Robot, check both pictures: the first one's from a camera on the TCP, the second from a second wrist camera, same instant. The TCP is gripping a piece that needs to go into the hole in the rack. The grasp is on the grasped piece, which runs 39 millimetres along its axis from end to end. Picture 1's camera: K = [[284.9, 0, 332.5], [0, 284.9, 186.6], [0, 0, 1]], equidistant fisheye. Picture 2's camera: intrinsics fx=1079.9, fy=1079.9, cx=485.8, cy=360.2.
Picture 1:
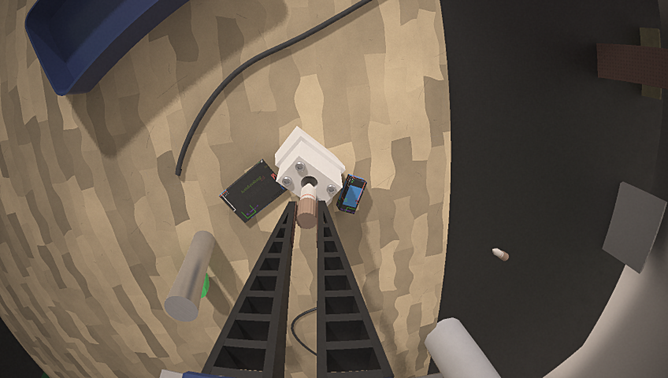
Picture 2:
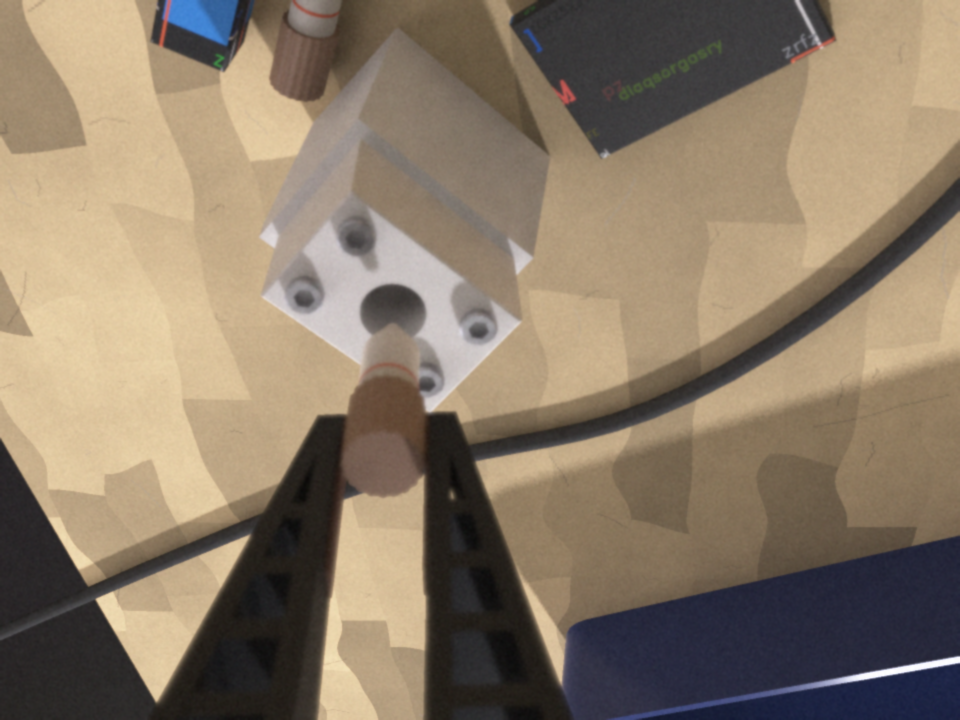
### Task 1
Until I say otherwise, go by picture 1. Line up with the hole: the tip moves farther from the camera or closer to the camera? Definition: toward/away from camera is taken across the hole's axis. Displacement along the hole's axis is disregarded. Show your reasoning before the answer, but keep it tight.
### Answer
Picture 1: tip at (308, 184), hole at (309, 183)
Picture 2: tip at (392, 329), hole at (393, 313)
Let g be the gap along the axis, d the offset away from picture 1's camera, and s the offset to the right in picture 1
s ≈ -0.1 mm
In picture 1 it looks 0.9 mm out along the axis: 0.51 g + 0.86 d = 0.9
In picture 2 it looks 2.7 mm out along the axis: 0.48 g - 0.88 d + 0.01 s = 2.7
Solving: g = 3.6 mm, d = -1.1 mm
Answer: farther

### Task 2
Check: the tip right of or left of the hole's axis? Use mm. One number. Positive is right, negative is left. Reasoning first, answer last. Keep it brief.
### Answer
Tip at (308, 184), hole at (309, 183)
Gap along the axis ≈ 3.6 mm
Pushed straight in, it lands at (309, 182)
Its miss has a component of 0.2 px left
Scale that way ≈ 1.49 px/mm
Offset = 0.2 / 1.49 = 0.1 mm
Answer: -0.1
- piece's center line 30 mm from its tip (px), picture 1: (307, 211)
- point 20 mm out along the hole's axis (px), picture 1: (308, 200)
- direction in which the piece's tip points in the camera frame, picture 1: [-0.04, -0.52, 0.85]
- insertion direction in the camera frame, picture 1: [-0.04, -0.52, 0.85]
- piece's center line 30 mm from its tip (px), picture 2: (385, 430)
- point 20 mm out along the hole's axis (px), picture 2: (388, 374)
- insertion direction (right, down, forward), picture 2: [-0.04, -0.52, 0.85]
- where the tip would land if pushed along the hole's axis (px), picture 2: (393, 319)

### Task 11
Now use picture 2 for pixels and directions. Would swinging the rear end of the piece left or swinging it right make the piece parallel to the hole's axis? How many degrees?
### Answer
0°

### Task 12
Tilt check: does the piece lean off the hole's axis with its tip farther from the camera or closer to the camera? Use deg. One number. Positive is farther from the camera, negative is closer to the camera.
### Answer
0

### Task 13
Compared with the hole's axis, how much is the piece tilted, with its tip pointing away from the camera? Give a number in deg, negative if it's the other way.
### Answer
0
